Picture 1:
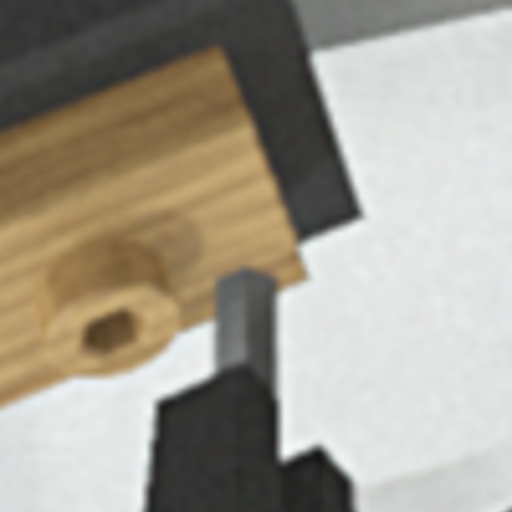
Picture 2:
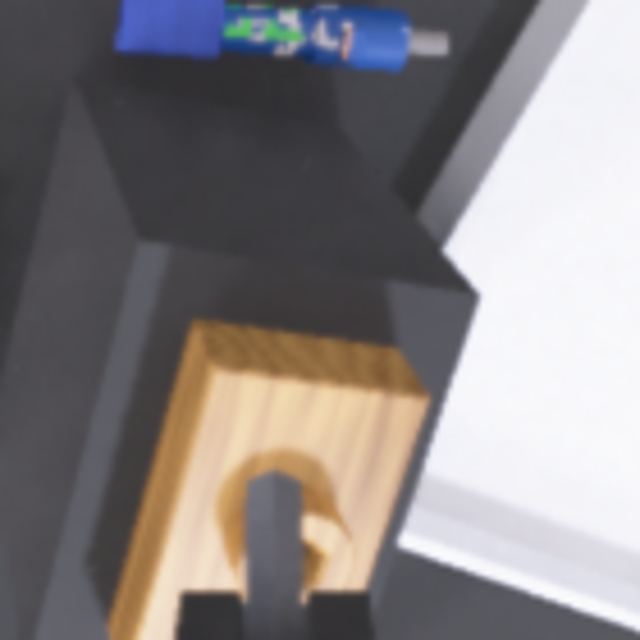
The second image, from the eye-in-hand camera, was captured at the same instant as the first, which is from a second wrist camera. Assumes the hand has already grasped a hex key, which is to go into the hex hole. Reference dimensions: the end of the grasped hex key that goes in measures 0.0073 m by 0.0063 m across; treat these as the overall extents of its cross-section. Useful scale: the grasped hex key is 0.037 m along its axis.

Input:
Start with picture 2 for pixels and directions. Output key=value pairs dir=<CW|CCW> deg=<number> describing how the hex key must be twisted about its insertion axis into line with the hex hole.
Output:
dir=CW deg=17
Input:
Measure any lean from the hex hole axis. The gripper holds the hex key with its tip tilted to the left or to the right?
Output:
The tip is tilted to the right.
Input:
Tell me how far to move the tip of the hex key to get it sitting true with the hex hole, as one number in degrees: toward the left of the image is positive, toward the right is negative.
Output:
17°
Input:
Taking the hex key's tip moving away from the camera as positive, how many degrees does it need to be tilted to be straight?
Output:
6°
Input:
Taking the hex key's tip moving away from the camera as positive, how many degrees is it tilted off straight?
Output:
-6°
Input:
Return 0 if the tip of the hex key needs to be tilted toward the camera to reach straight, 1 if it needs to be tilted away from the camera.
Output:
1
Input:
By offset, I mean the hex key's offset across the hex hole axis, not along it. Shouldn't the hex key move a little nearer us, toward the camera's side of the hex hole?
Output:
No
